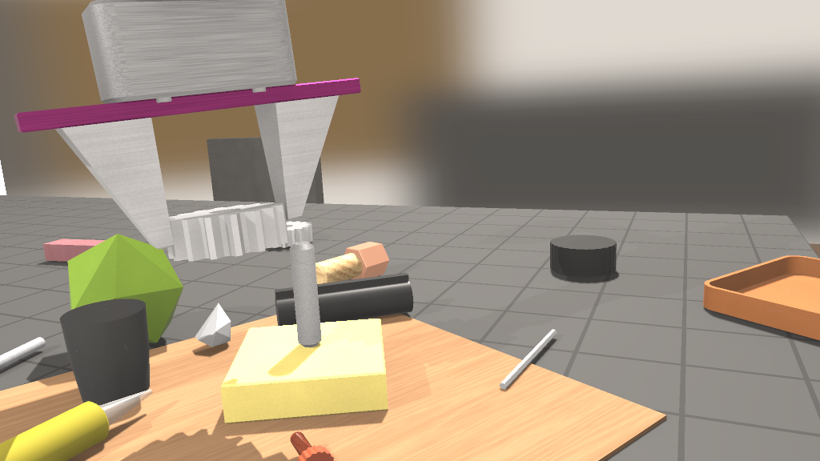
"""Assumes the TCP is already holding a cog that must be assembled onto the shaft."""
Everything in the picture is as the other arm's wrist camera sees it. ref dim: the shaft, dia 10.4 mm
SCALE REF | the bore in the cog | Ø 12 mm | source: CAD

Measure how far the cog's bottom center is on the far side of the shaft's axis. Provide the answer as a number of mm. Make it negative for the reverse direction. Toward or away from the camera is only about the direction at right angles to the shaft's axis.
-17.2

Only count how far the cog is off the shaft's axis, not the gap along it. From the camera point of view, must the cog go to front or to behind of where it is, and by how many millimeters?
To behind, 17.2 mm

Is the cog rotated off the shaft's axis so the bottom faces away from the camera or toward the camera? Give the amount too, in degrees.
Toward, 4°

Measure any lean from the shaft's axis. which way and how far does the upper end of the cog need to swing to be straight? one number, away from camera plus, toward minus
-4°

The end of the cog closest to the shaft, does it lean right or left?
It leans right.

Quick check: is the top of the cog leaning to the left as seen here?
Yes.

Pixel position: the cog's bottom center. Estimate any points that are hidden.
(230, 248)

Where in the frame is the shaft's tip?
(301, 243)

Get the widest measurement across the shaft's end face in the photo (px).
15 px

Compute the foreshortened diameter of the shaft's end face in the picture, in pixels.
3 px

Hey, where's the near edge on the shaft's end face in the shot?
(301, 244)

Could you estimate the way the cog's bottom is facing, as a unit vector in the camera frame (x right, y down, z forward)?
[0.11, 0.98, 0.14]

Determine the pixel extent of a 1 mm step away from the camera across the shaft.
0.5

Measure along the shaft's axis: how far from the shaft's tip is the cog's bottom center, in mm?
4.4 mm

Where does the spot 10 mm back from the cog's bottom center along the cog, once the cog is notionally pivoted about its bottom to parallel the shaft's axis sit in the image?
(227, 223)

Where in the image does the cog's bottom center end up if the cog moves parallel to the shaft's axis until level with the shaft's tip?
(231, 259)
